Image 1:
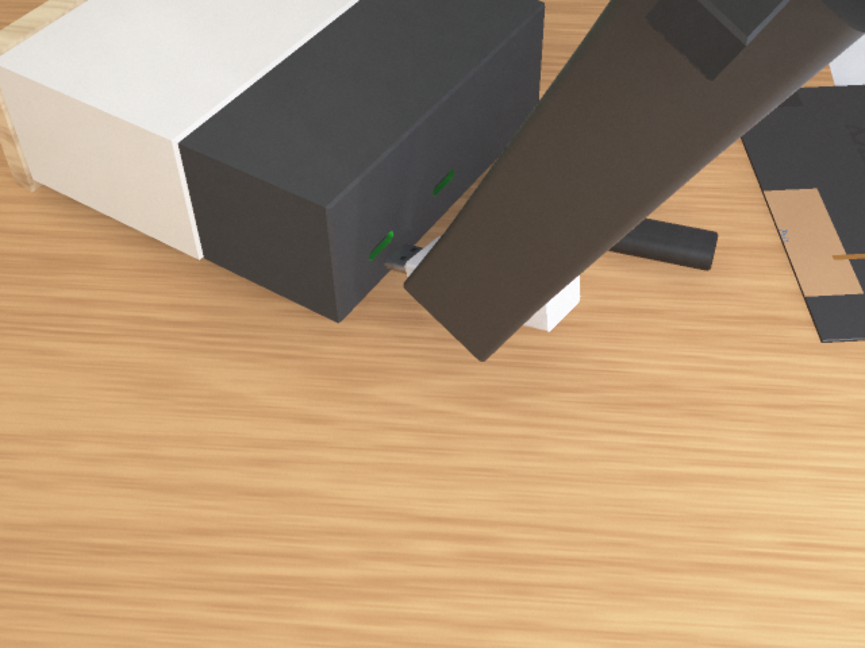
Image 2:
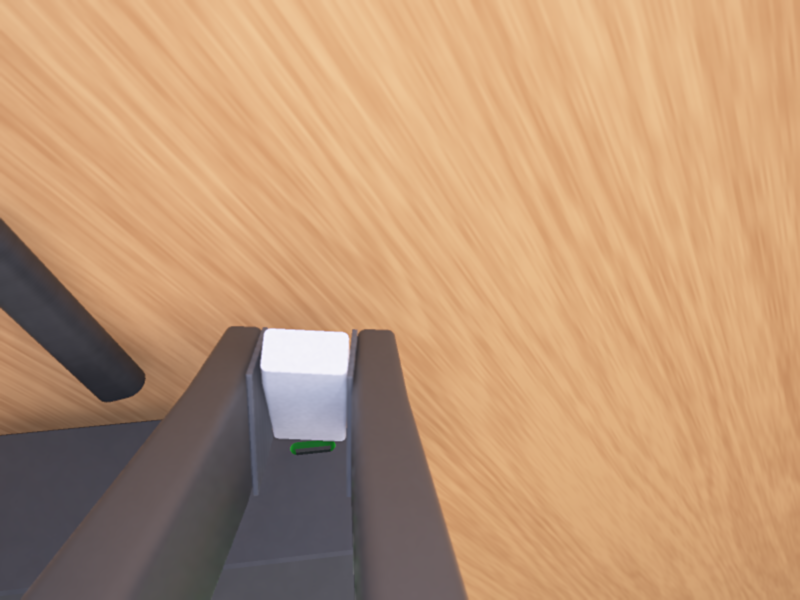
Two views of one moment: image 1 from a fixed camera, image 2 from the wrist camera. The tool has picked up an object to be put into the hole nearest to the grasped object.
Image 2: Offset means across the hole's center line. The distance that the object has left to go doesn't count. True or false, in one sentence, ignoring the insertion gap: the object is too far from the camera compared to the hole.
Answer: True, it is too far from the camera.

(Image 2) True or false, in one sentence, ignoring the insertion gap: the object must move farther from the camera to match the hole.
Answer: False, it must not move farther from the camera.

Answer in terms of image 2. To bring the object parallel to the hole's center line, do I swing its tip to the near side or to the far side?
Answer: Near side

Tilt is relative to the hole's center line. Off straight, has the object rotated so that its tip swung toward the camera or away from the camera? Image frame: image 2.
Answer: Away from the camera

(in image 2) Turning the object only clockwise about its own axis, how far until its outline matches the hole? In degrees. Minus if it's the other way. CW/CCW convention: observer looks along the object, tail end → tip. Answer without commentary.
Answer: -8

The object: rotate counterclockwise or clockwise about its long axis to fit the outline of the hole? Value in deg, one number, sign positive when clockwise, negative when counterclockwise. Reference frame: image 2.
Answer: -8
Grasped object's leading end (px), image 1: (395, 255)
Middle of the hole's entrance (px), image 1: (381, 246)
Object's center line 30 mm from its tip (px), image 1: (522, 290)
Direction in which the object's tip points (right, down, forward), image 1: [-0.82, -0.25, 0.52]
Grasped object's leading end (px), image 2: (311, 433)
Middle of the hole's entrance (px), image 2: (312, 447)
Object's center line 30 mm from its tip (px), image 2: (307, 374)
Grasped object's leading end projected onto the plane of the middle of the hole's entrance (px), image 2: (312, 442)
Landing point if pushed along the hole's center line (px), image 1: (381, 249)

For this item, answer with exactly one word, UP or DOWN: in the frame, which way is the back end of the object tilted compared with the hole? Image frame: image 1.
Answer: UP

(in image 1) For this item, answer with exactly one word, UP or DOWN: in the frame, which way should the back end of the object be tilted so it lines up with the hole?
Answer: DOWN

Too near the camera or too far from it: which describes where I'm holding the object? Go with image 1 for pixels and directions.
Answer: Too far from it.

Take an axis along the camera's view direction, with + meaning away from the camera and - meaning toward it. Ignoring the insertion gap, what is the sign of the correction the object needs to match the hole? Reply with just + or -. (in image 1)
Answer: -
